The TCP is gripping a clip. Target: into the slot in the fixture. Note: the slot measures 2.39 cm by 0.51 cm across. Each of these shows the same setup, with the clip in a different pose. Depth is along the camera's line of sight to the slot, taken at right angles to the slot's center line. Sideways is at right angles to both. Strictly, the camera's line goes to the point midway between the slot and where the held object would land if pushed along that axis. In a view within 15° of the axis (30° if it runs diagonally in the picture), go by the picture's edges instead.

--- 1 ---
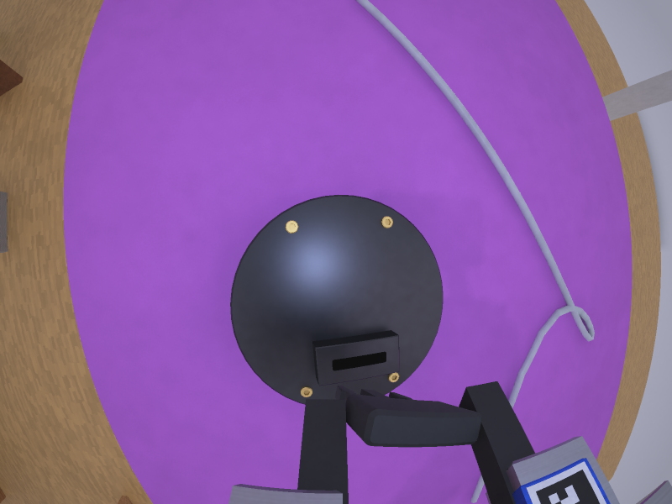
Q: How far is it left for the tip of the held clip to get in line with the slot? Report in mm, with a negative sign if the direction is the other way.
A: -5.5
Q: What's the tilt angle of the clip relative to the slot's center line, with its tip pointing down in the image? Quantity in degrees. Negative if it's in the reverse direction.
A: +17
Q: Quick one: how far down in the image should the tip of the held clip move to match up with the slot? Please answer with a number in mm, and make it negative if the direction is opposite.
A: -2.5
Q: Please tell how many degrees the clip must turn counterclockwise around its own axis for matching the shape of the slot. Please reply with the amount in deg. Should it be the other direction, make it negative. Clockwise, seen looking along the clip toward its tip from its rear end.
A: +18
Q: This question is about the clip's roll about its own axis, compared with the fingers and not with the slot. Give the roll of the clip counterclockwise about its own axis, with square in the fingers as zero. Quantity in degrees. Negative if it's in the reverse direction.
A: -12

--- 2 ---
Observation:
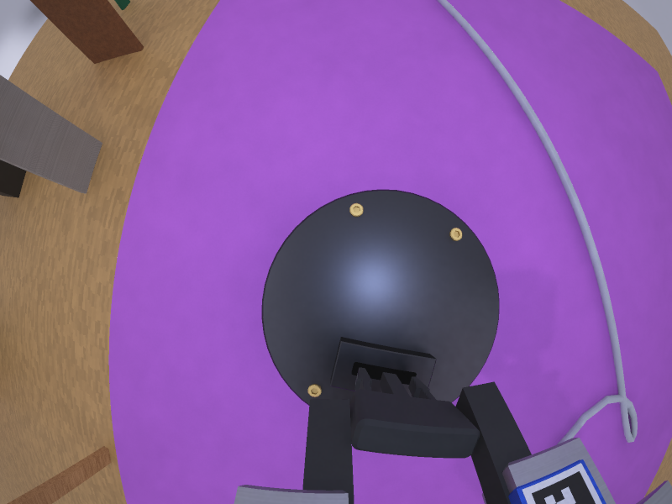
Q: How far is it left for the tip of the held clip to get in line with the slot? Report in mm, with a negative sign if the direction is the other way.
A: +0.2
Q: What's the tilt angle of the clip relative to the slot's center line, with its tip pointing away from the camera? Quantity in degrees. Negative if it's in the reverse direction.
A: 0
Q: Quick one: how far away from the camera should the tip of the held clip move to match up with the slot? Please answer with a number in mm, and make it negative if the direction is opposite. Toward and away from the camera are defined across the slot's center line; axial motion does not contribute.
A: +0.1
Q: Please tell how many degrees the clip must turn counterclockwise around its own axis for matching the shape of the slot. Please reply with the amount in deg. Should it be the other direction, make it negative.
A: 0
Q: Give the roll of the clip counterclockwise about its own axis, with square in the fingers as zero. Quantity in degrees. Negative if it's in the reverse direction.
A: -15

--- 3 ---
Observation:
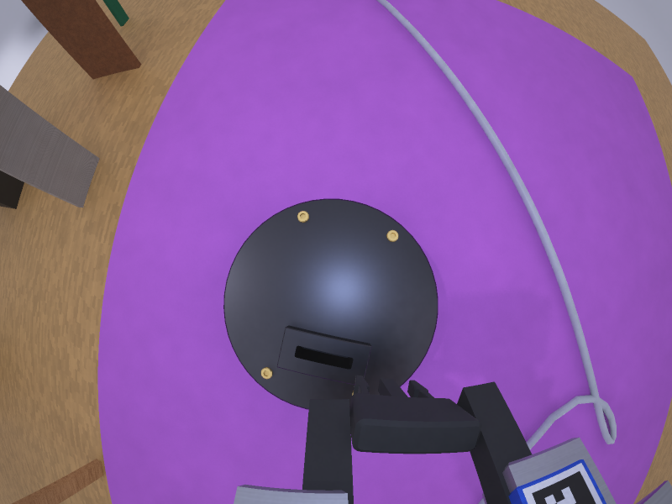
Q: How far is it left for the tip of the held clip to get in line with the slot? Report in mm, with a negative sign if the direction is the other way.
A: +21.9
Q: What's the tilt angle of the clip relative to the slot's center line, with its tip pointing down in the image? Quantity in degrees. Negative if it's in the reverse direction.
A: +1
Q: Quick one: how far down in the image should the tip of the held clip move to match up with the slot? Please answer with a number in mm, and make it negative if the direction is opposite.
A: -5.8
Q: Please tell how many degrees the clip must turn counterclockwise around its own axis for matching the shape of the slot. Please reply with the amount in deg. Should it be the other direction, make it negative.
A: -4
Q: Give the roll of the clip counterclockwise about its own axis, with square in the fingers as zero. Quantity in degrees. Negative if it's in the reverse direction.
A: -10

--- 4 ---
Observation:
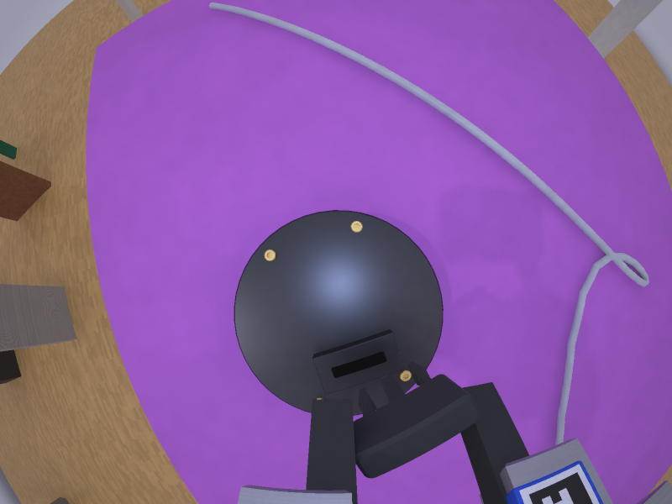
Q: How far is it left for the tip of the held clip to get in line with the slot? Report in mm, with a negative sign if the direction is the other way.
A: +8.5
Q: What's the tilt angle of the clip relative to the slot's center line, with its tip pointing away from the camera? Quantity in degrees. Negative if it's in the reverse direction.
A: +3
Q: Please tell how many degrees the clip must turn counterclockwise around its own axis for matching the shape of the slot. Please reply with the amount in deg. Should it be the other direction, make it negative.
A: -10
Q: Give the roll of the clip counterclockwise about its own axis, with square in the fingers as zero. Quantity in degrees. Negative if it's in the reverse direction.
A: +27

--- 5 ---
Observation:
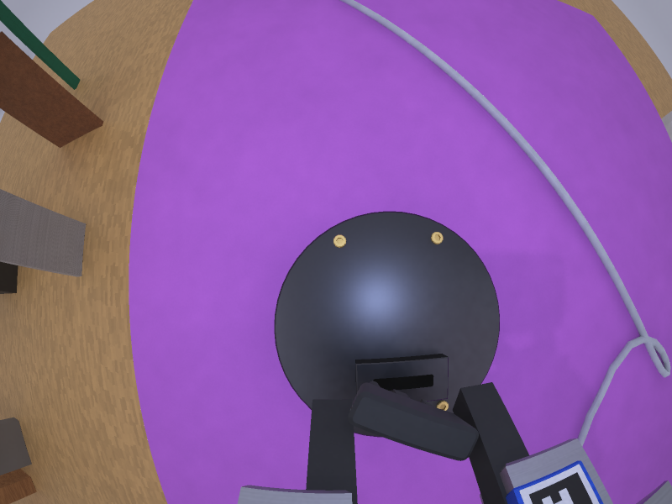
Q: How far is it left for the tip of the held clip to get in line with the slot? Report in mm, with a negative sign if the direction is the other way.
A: -4.8
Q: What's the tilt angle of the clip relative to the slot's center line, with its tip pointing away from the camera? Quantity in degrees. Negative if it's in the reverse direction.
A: +10
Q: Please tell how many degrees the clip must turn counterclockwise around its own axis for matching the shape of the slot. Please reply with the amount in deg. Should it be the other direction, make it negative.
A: +25
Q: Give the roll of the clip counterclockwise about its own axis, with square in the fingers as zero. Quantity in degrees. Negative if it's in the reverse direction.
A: -25

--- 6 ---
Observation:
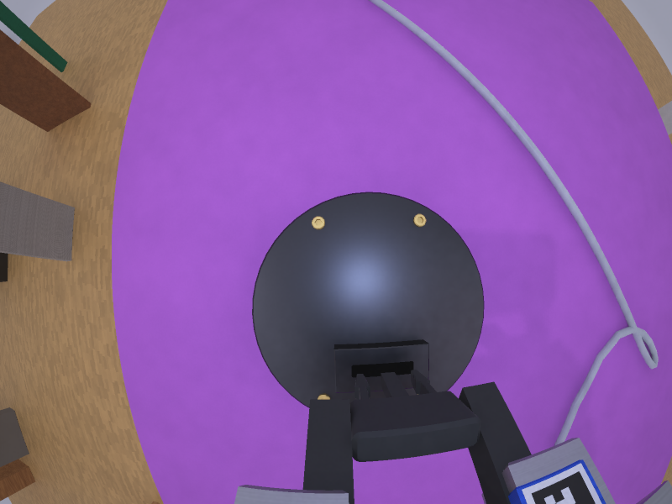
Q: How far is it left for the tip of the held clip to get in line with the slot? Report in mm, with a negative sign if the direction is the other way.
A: 0.0
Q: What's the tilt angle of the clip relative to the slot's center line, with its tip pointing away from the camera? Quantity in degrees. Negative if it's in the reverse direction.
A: 0
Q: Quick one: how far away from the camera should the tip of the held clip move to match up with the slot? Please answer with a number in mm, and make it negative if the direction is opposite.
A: 0.0
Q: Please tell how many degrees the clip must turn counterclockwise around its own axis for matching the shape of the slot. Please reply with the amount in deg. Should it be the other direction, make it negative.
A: 0
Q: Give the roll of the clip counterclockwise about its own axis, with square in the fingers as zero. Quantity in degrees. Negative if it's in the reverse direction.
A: 0

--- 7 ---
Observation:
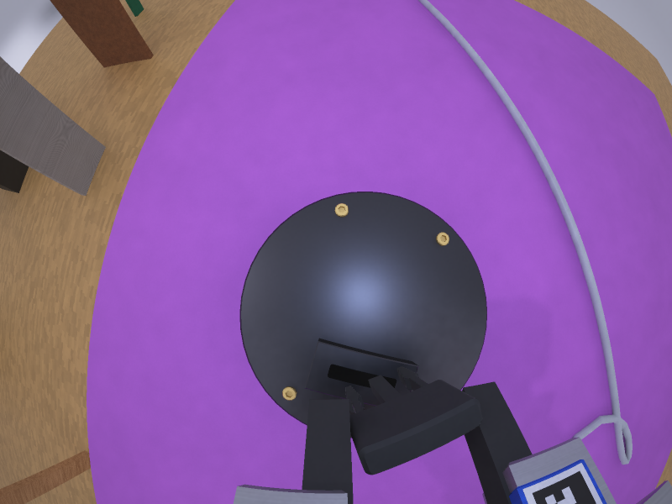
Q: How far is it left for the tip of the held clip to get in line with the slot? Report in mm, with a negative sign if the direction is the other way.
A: +3.6
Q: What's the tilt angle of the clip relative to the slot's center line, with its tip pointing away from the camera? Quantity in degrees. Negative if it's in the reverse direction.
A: -4
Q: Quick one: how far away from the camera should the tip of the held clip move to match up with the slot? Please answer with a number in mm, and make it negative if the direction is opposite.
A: -3.2
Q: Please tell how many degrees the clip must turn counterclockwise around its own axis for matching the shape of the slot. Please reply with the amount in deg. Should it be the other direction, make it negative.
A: -34
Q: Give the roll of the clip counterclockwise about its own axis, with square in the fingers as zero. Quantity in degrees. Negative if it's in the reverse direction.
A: +16

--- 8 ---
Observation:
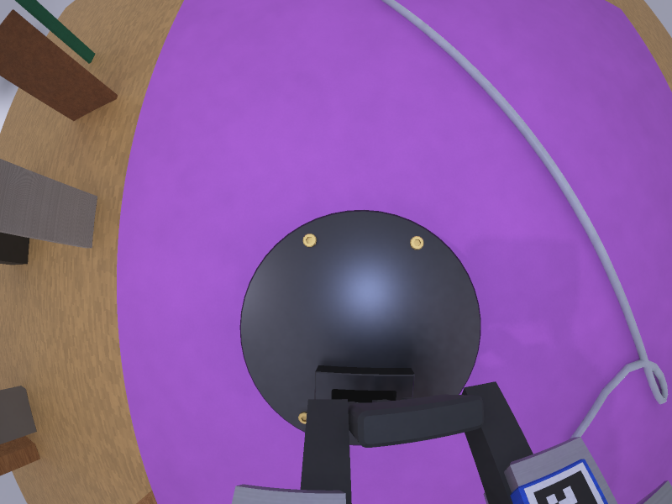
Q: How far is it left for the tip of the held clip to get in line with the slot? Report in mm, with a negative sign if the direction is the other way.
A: +4.9
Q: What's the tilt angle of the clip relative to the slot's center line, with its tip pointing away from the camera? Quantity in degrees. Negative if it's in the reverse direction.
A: +18
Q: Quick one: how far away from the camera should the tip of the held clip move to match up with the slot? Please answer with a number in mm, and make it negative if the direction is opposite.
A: -0.9
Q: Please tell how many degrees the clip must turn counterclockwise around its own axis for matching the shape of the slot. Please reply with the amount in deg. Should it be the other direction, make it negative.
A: -4
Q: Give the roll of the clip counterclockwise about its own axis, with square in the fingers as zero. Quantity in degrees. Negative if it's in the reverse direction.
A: 0
